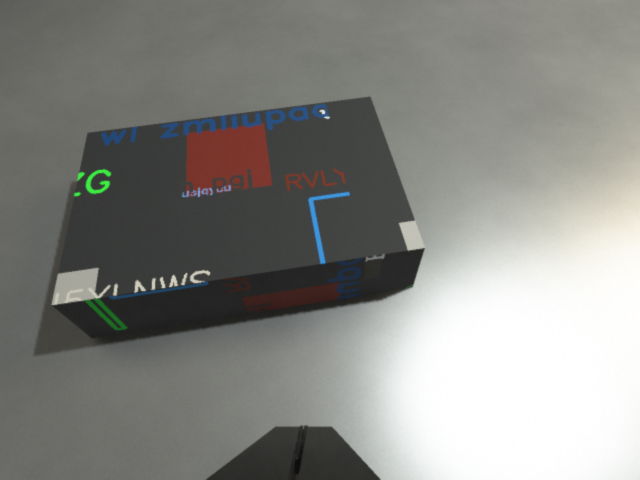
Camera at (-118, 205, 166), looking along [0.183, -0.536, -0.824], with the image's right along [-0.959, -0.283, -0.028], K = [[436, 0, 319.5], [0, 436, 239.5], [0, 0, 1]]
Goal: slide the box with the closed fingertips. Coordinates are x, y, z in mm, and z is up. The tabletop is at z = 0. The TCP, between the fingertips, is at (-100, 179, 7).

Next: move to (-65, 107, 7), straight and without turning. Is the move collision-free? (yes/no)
no

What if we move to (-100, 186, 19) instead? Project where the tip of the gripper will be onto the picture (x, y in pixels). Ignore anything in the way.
(294, 449)
